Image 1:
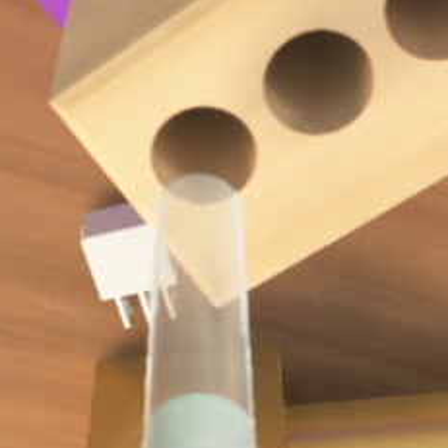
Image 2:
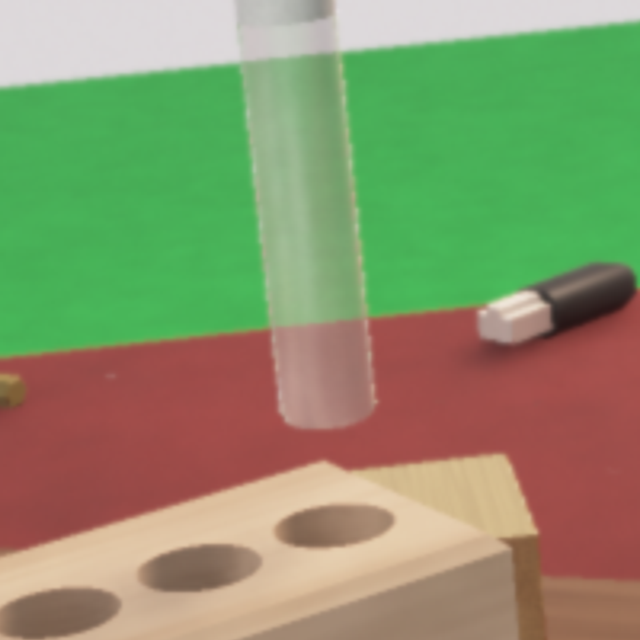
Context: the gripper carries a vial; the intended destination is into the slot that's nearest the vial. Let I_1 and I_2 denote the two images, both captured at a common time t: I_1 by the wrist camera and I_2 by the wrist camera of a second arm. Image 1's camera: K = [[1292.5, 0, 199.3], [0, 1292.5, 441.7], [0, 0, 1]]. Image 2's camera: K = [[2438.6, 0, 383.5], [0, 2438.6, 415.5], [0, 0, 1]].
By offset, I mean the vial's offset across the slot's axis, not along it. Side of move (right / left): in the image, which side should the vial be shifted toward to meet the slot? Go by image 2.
Left
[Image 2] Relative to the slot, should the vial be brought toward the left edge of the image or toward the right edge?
It should be brought toward the left edge.
